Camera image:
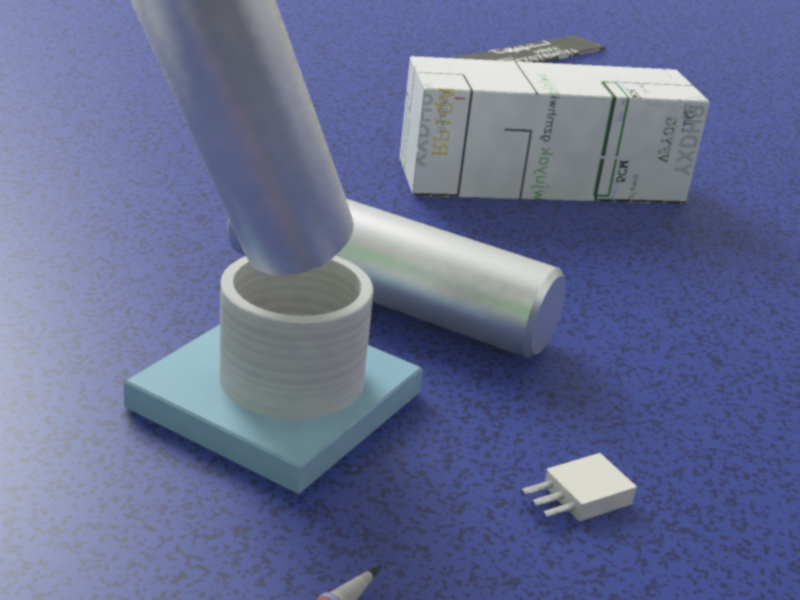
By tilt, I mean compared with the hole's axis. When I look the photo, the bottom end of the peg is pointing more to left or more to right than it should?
right

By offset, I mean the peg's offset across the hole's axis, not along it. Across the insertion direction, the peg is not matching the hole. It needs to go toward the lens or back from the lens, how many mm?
Back from the lens, 2 mm.

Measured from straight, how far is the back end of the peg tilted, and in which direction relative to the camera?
13°, toward the camera
